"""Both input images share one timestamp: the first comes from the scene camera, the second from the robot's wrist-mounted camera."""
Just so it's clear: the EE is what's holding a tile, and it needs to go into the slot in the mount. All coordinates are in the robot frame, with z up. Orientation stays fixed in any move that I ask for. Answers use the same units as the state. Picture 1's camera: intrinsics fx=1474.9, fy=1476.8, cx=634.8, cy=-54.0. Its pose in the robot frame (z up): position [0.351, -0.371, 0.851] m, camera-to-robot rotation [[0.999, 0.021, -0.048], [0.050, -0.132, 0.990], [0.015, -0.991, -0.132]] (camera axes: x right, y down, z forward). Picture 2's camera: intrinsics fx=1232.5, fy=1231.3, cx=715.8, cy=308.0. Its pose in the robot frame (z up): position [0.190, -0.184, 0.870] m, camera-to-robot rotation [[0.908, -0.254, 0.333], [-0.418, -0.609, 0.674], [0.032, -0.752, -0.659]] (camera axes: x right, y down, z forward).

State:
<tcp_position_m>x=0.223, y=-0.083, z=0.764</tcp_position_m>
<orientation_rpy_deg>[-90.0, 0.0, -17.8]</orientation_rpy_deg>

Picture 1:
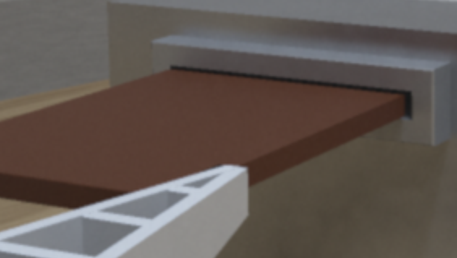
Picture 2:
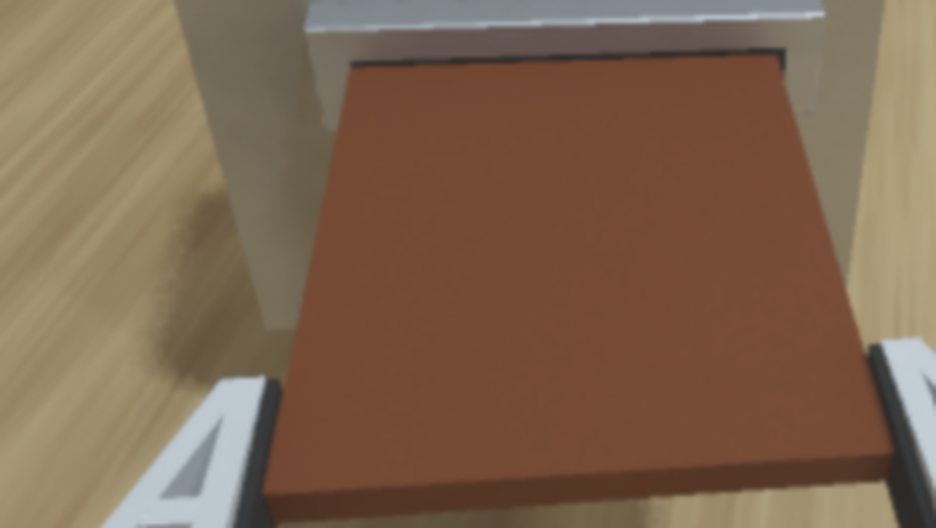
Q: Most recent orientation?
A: [-90.0, 0.0, -17.8]

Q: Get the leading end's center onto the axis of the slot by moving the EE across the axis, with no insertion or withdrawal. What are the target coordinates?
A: x=0.224, y=-0.083, z=0.764
